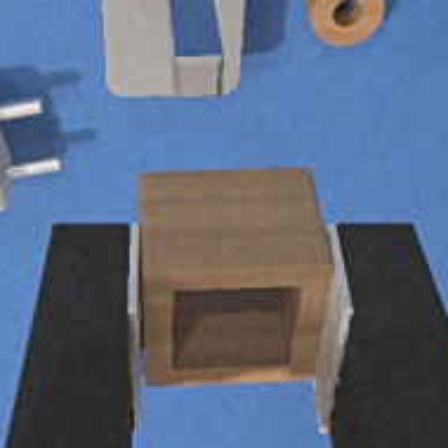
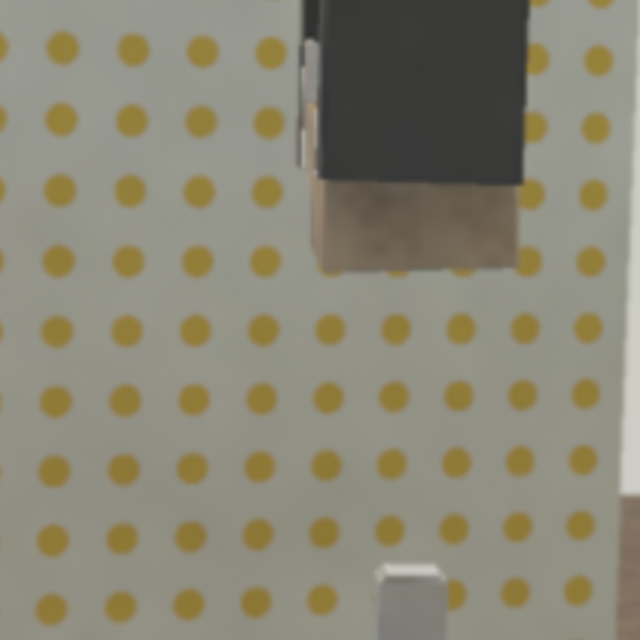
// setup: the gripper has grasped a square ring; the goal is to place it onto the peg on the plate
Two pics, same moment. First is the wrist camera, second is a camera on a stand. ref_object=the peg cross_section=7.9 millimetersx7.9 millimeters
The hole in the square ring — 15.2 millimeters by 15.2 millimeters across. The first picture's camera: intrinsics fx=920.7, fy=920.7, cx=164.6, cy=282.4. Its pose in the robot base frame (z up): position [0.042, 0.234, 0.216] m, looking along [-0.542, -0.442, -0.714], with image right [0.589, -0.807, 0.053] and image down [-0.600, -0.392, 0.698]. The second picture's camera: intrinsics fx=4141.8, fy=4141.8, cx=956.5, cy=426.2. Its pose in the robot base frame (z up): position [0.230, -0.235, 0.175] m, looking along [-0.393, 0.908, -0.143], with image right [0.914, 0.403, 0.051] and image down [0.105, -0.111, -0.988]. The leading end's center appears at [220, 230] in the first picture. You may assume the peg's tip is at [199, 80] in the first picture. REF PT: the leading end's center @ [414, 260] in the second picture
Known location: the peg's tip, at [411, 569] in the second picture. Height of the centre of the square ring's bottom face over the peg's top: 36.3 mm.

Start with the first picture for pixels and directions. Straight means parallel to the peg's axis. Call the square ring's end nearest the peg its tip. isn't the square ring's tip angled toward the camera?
yes
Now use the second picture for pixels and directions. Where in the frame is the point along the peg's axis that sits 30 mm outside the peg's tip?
[419, 314]
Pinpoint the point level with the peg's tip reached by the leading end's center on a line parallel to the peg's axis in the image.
[404, 569]
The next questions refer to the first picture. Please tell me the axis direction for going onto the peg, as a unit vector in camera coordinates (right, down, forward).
[-0.05, -0.70, 0.71]
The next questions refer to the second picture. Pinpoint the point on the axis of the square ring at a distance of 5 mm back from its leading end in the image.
[413, 216]
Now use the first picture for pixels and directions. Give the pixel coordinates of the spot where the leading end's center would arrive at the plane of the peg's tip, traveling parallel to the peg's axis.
[199, 85]
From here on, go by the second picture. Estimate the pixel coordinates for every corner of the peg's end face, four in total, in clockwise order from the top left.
[384, 564], [434, 565], [438, 574], [388, 573]
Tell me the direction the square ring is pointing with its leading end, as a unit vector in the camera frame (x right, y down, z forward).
[0.00, 0.99, 0.16]
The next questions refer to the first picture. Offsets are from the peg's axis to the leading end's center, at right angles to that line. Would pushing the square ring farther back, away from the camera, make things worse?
Yes
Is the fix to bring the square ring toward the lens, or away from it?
Toward the lens, 1 mm.
